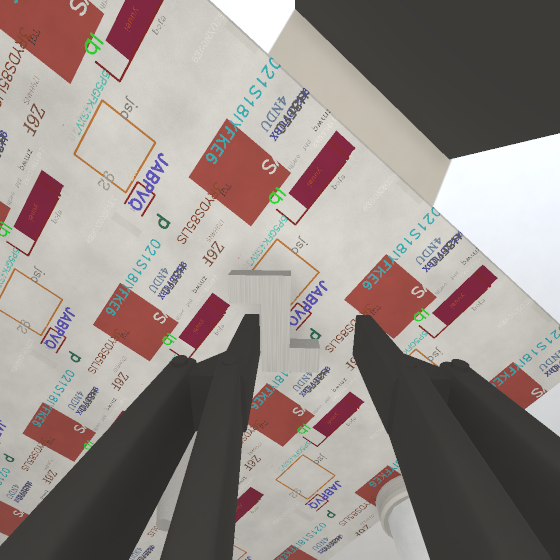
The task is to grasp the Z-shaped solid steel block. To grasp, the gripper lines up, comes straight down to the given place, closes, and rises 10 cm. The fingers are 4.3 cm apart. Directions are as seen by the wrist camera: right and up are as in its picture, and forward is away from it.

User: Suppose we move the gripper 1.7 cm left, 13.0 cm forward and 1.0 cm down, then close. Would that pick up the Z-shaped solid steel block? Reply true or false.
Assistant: true

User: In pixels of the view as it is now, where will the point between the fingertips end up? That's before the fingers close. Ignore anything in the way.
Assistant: (274, 317)

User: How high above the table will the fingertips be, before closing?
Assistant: 0.5 cm
